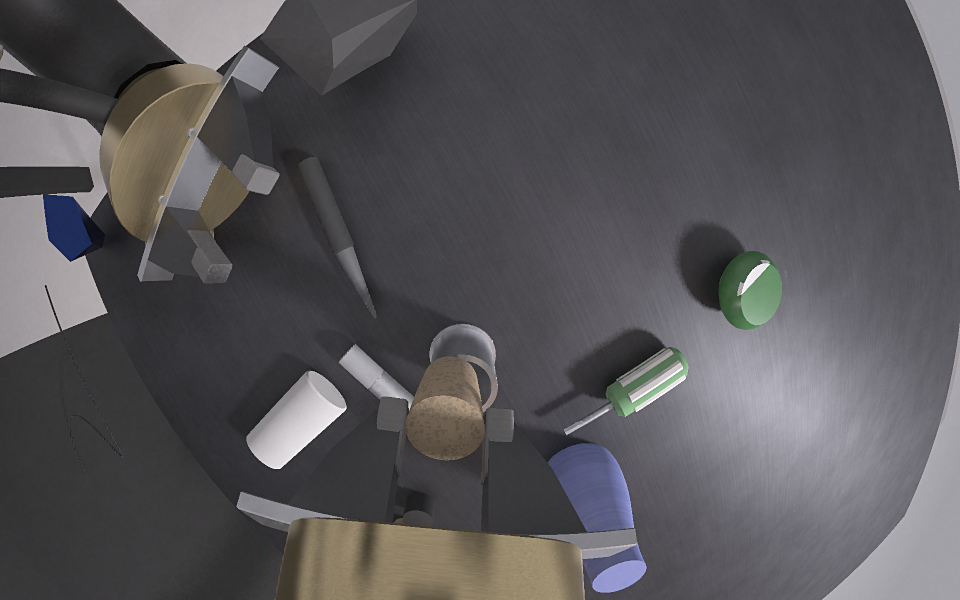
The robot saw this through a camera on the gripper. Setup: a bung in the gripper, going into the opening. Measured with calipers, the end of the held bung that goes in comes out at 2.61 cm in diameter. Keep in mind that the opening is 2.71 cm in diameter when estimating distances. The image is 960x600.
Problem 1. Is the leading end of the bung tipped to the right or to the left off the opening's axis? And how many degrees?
right, 1°

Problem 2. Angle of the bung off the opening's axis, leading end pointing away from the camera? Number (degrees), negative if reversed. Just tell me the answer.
-1

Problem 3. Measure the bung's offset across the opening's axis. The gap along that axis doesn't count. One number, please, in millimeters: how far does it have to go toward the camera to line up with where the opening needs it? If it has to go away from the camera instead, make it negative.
-5.0 mm

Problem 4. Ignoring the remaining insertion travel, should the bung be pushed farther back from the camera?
Yes.

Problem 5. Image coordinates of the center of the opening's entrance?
(461, 387)

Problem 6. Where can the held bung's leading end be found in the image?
(450, 380)

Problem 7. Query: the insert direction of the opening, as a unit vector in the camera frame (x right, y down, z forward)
[-0.03, -0.23, 0.97]

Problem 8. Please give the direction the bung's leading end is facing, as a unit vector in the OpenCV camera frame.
[-0.02, -0.25, 0.97]

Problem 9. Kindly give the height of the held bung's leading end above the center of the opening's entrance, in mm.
3.6 mm

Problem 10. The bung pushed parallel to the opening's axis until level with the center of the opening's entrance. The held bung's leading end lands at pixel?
(450, 377)

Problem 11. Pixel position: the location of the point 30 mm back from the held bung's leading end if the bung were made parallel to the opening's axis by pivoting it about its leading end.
(447, 415)

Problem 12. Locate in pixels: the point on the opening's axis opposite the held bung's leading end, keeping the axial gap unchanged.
(461, 391)
